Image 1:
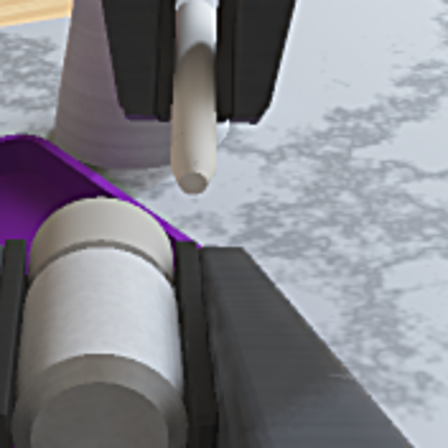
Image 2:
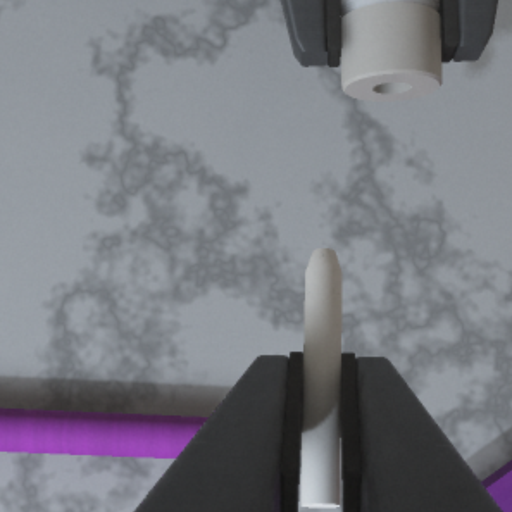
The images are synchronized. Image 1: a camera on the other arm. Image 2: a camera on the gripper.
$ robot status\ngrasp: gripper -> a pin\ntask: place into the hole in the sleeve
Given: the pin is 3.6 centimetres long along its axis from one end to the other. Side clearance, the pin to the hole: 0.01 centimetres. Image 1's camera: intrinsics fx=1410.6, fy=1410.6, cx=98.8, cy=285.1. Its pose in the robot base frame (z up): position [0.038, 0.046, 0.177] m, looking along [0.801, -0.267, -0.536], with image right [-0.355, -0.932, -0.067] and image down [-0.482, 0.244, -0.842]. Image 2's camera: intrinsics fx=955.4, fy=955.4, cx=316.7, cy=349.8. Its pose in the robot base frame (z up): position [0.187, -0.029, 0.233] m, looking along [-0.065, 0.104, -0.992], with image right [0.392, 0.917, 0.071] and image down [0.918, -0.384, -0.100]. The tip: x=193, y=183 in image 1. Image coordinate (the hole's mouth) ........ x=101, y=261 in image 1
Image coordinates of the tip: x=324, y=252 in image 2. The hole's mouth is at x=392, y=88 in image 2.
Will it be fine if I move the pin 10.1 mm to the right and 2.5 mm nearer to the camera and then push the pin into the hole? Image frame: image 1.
Not yet. That move goes the wrong way. Tilt the pin's rear end 3.9 degrees to the left and 13.6 degrees further from the camera, pivoting on its tip. Move the pin 10.1 mm to the left and 2.5 mm nearer to the camera. Then push it straight in.

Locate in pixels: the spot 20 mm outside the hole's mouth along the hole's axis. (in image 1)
x=101, y=178

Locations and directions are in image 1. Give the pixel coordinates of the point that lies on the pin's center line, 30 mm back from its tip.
x=194, y=39

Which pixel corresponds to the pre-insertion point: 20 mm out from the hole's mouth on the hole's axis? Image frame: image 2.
x=397, y=230

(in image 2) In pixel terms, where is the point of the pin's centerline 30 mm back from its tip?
x=321, y=463

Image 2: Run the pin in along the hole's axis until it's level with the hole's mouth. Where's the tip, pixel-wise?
x=318, y=94

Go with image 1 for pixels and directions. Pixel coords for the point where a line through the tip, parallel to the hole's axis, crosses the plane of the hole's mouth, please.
x=205, y=277
